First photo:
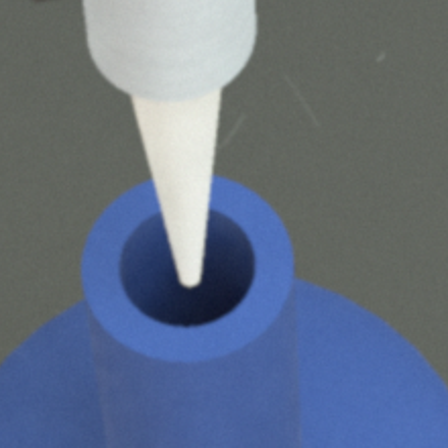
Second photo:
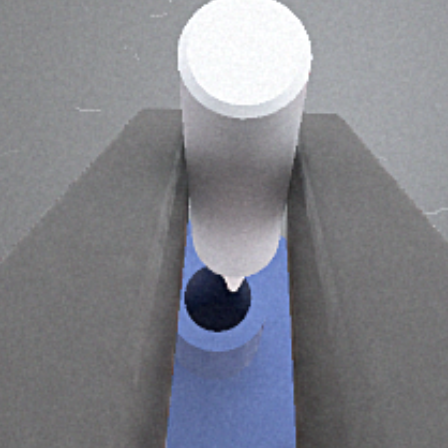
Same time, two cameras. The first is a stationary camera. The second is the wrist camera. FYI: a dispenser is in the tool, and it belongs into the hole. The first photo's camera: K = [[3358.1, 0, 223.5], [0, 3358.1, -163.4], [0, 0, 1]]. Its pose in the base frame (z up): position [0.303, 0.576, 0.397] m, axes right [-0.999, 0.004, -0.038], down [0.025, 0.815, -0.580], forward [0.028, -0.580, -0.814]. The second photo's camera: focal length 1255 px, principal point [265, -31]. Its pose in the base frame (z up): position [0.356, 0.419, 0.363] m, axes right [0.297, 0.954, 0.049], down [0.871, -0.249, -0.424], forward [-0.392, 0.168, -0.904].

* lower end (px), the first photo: [190, 277]
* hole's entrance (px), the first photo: [187, 265]
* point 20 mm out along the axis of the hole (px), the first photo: [176, 152]
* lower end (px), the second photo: [233, 286]
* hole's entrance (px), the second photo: [217, 297]
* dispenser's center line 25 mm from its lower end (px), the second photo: [235, 255]
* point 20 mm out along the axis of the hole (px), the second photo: [219, 274]
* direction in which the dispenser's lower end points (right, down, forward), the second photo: [-0.03, 0.43, 0.90]
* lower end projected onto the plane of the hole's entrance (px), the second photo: [233, 290]
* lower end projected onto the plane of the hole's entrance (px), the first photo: [191, 295]

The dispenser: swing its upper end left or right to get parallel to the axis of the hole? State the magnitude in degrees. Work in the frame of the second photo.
1° right

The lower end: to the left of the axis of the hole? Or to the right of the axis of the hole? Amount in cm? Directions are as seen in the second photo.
0.27 cm right

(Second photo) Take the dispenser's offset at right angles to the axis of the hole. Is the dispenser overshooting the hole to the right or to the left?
right

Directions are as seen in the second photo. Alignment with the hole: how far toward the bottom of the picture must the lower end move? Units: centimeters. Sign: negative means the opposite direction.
0.13

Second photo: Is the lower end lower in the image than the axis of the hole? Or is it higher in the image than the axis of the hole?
higher

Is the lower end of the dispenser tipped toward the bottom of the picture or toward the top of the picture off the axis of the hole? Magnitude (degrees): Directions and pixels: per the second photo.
0°

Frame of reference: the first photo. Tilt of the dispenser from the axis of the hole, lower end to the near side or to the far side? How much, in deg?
1° to the near side
